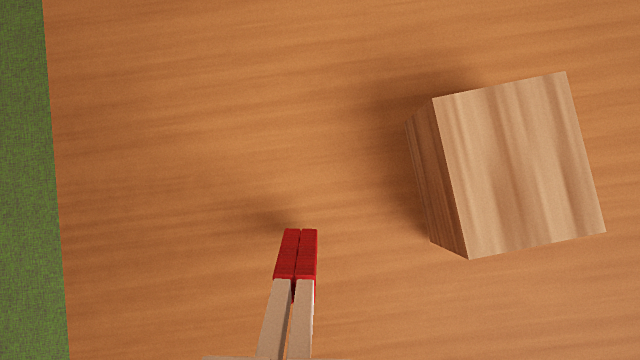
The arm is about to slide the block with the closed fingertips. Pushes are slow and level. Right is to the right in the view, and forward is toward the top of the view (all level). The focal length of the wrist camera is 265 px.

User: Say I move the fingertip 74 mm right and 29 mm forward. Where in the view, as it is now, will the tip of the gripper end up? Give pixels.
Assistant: [459, 177]

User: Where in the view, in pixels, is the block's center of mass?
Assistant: [488, 168]

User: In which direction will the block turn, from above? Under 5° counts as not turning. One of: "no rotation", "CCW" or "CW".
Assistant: no rotation

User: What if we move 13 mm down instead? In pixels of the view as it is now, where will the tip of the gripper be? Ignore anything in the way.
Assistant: [303, 236]

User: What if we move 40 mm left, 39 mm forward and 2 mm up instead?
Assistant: [217, 157]

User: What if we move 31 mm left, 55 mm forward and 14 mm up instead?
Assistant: [227, 116]

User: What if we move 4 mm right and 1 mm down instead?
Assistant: [309, 240]
